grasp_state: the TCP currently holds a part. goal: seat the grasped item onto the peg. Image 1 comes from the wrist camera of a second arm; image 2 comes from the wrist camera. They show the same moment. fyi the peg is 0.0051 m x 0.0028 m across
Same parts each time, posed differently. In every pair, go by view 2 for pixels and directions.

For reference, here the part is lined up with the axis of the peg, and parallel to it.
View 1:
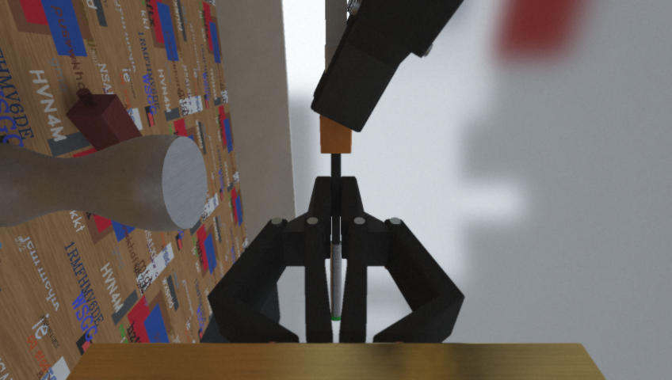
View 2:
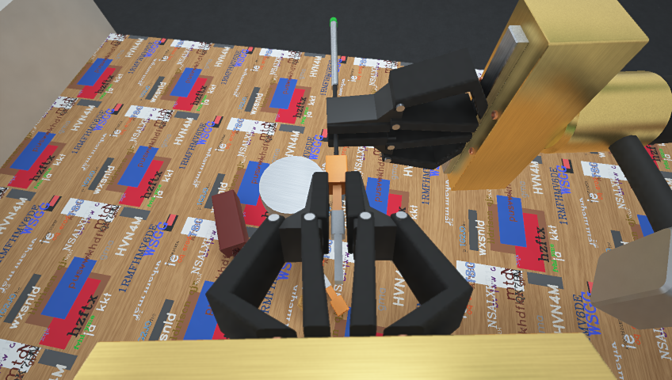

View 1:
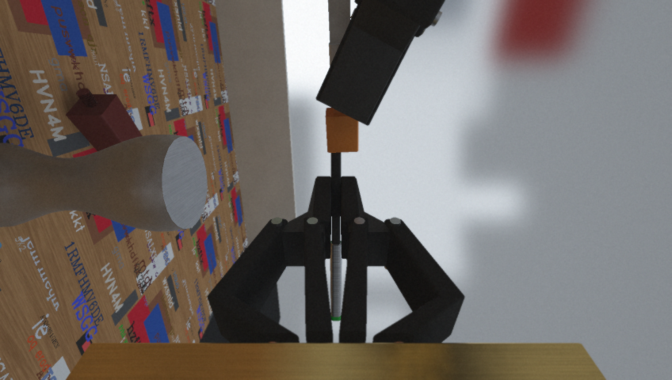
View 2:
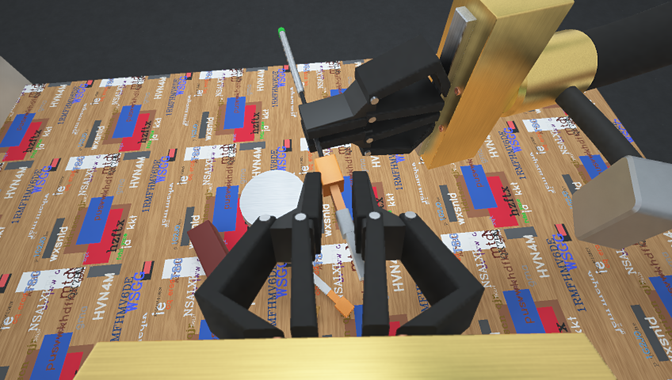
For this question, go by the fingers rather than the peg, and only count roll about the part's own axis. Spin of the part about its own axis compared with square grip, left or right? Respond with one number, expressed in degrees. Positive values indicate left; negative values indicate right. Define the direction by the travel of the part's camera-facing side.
0
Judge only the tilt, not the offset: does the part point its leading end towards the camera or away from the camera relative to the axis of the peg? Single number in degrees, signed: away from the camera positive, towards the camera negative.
-2
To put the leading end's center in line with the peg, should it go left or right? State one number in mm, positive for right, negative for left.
-0.6
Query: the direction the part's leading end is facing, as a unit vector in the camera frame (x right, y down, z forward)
[-0.29, -0.85, 0.44]
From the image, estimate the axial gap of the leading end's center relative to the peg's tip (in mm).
3.3 mm
